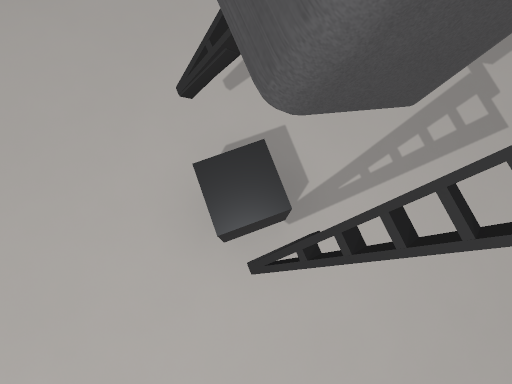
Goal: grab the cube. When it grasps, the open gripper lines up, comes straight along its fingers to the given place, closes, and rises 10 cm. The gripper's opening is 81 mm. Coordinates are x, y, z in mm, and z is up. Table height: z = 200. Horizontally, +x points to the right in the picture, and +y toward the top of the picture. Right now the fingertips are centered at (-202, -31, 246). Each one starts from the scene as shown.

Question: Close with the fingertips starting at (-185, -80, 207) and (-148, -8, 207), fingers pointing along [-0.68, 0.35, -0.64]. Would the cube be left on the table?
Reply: Yes

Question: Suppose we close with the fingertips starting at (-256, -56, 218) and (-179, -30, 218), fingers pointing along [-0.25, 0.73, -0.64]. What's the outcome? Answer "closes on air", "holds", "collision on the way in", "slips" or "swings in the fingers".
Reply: collision on the way in

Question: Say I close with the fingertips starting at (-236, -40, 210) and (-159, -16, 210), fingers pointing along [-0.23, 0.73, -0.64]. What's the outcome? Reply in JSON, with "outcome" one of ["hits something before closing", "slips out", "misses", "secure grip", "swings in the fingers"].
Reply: {"outcome": "secure grip"}

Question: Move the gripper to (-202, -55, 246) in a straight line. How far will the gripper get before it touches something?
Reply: All the way

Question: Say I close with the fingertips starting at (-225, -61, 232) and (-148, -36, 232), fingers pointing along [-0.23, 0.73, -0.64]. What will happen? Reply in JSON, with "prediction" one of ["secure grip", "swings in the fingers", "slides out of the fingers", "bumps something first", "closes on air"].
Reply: {"prediction": "secure grip"}

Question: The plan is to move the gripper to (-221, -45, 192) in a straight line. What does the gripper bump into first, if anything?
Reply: The table

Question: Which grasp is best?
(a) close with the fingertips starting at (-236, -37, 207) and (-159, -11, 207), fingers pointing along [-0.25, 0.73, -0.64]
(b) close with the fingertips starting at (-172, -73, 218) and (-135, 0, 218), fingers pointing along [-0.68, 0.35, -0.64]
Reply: (a)

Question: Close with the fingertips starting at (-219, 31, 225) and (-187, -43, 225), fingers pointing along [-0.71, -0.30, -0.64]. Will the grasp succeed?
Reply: No.

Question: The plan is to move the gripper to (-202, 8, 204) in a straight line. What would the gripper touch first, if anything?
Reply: The cube

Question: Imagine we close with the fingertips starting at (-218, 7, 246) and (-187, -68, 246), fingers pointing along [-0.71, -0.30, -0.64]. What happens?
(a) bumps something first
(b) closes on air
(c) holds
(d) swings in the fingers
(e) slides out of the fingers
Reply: b

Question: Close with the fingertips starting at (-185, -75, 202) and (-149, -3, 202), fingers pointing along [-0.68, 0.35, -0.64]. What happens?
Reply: A finger hits the table on the way in.

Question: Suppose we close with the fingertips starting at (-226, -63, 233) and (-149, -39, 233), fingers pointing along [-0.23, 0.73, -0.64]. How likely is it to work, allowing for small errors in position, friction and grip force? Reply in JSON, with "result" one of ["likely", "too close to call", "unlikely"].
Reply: {"result": "too close to call"}
